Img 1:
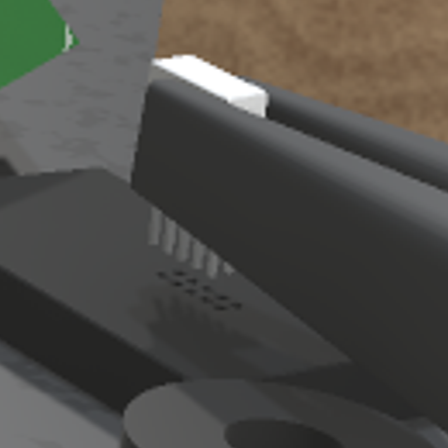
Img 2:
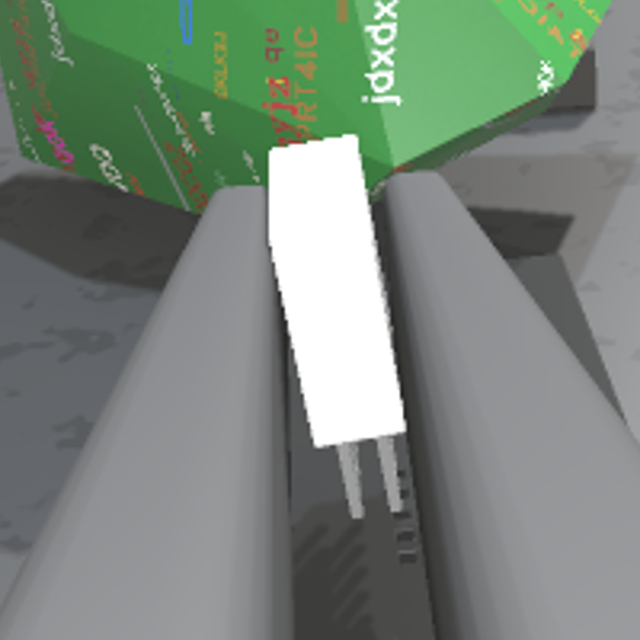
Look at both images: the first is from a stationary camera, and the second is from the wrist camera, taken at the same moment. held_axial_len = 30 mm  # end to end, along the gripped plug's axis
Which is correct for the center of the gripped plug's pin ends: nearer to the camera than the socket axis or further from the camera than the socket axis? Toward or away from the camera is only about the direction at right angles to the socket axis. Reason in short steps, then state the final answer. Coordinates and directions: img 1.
Img 1: tip at (190, 257), socket at (199, 290)
Img 2: tip at (372, 468), socket at (420, 511)
Let g be the gap along the axis, d the offset away from img 1's camera, and s the offset to the right in img 1
s ≈ -2.0 mm
In img 1 it looks 4.7 mm out along the axis: 0.94 g + 0.33 d = 4.7
In img 2 it looks -4.0 mm across the axis (right is positive): 0.67 d + 0.75 s = -4.0
Solving: g = 6.3 mm, d = -3.7 mm
Final answer: Nearer
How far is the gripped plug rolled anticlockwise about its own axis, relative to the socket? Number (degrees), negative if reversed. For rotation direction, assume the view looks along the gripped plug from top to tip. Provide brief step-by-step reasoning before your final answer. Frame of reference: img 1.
Across its tip, its midline runs from (179, 260) to (201, 255)
Matched to the socket, that would run from (179, 260) to (201, 255)
So it's rolled about 0°
Final answer: 0
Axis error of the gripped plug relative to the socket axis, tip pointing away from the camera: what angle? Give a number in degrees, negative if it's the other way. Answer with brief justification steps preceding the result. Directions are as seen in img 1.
If it were straight, the gripped plug would be seen about 71° from end-on
It's seen about 68° from end-on
Its top leans 71 - 68 = 3° nearer to the camera, so its tip points further from the camera
Final answer: 3
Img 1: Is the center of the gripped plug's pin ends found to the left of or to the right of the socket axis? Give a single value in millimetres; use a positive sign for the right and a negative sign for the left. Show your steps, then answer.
Tip at (190, 257), socket at (199, 290)
Gap along the axis ≈ 6.3 mm
Pushed straight in, it lands at (184, 296)
Its miss has a component of 13.2 px to the left
Scale that way ≈ 6.45 px/mm
Offset = 13.2 / 6.45 = 2.0 mm
Final answer: -2.0
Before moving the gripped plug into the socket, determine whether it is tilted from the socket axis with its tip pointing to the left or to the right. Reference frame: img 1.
Right
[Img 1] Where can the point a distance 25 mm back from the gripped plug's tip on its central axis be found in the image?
(205, 105)
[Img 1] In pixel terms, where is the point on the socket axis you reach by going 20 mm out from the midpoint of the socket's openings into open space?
(217, 168)
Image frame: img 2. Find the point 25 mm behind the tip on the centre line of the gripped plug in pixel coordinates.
(324, 230)
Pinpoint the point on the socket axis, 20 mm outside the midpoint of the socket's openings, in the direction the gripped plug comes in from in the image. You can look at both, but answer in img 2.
(400, 329)
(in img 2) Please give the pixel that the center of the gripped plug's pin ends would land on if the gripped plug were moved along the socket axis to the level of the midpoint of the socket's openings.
(379, 524)
